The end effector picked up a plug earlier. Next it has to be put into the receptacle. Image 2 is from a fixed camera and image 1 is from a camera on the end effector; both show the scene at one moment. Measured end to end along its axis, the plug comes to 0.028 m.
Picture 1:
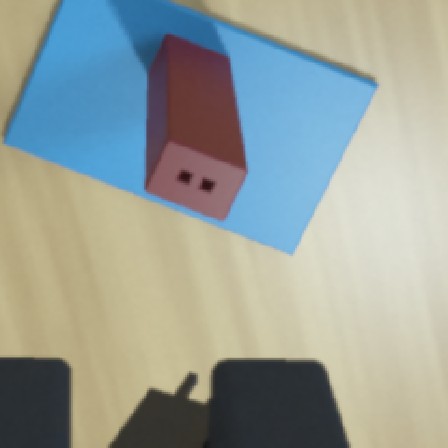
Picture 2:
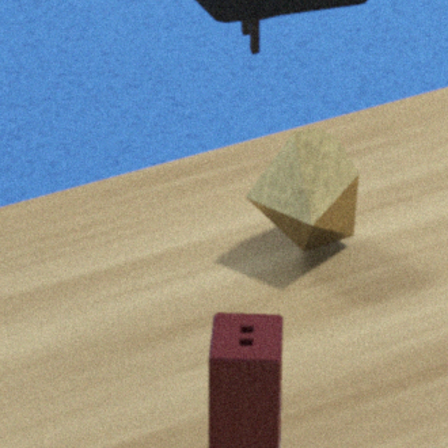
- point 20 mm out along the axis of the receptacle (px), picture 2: (248, 204)
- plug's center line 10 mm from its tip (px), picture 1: (177, 432)
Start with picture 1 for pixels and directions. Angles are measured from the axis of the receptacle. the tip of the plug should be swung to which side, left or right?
left
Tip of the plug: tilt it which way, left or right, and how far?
20° to the left
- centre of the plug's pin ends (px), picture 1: (208, 381)
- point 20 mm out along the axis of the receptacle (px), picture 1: (200, 259)
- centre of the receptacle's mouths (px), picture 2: (246, 335)
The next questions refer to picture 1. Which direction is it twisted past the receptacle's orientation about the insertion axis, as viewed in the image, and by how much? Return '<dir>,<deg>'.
counterclockwise,21
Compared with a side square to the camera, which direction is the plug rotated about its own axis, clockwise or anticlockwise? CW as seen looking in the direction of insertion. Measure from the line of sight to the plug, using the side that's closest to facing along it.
anticlockwise
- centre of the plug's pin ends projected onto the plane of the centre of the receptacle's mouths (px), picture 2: (246, 335)
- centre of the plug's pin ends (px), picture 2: (250, 41)
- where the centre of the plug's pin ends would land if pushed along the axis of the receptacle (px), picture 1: (195, 181)
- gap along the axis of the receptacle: 43.1 mm
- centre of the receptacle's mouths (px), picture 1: (195, 181)
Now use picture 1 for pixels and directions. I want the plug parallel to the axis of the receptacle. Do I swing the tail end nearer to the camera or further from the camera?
further
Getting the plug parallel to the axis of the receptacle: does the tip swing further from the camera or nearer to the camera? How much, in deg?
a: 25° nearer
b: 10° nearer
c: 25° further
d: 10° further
b
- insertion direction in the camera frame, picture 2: [0.00, 0.87, 0.49]
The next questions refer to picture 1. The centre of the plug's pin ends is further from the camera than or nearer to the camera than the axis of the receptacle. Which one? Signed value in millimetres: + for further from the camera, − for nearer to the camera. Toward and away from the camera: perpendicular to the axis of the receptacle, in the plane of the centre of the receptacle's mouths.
0.0
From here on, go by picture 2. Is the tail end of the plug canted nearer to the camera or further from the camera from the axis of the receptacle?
nearer
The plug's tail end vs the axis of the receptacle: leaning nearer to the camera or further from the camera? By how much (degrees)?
nearer, 22°
